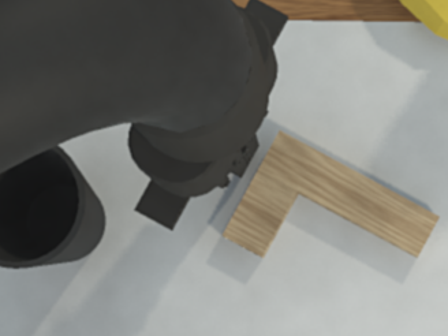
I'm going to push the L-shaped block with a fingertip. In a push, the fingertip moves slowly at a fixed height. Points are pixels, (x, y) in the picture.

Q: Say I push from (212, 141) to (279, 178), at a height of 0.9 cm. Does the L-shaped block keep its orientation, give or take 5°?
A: Yes

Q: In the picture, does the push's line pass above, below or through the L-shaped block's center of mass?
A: Through it

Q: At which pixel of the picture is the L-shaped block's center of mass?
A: (323, 200)

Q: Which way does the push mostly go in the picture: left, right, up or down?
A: right
